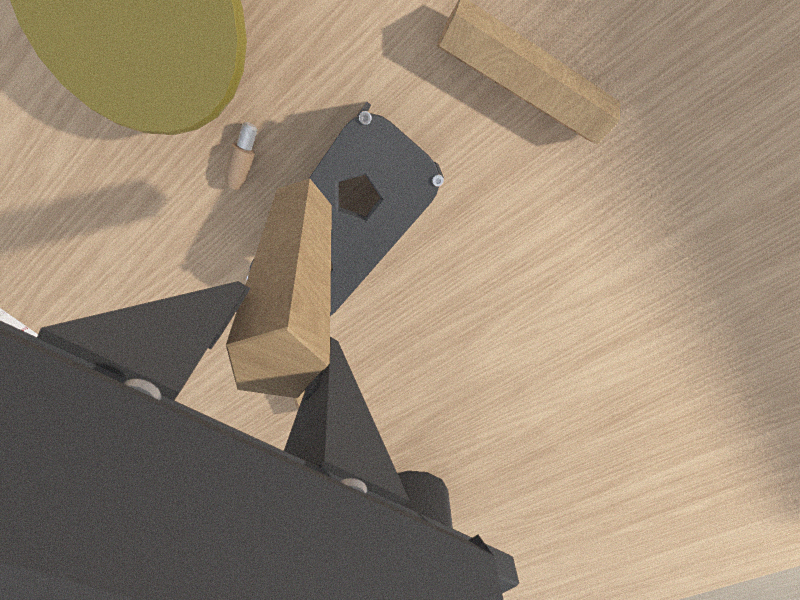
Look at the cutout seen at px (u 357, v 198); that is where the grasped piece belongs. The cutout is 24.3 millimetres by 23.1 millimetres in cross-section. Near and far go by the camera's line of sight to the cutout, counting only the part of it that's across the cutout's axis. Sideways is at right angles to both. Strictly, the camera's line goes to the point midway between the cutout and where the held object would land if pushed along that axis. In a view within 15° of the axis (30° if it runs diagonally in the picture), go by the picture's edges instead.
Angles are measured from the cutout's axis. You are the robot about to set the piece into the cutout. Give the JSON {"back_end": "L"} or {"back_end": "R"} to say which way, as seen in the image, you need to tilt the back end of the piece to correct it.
{"back_end": "L"}
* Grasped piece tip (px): (302, 204)
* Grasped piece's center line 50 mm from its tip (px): (293, 262)
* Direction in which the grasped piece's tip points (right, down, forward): [-0.14, -0.58, 0.80]
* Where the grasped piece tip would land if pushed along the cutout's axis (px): (317, 181)
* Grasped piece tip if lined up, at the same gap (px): (350, 223)
